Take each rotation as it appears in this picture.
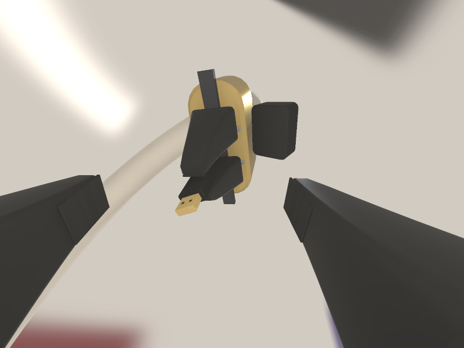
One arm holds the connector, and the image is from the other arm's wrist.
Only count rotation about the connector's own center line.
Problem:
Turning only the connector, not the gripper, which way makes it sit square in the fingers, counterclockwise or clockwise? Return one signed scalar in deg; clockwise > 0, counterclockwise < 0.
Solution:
+16
